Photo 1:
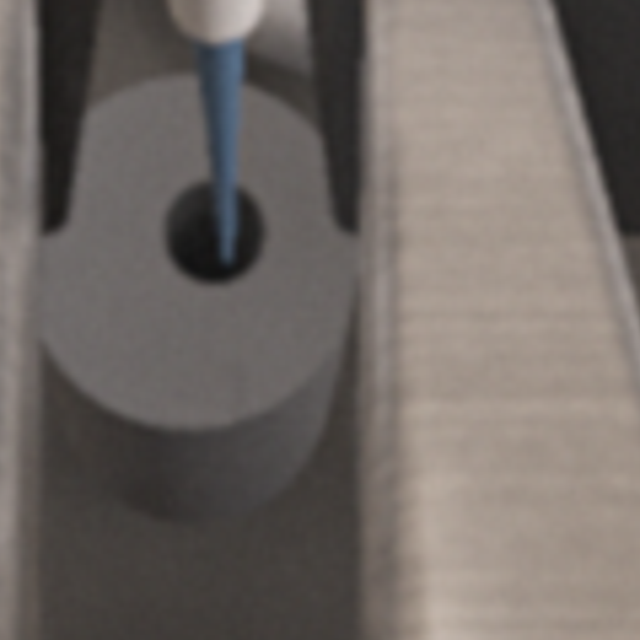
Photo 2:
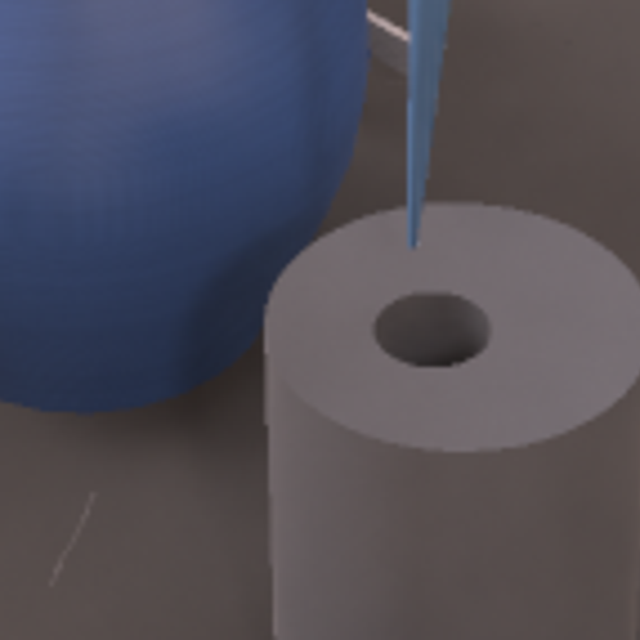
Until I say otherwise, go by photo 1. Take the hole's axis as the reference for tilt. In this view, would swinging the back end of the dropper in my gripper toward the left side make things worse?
Yes
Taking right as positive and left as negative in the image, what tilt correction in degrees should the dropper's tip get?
-2°
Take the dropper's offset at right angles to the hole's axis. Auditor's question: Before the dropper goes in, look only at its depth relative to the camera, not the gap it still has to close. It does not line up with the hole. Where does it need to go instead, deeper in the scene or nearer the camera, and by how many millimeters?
Deeper in the scene, 5 mm
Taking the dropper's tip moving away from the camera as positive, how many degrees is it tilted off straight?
-9°
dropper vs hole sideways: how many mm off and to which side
2 mm, right
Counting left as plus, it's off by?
-2 mm
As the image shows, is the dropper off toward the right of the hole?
Yes
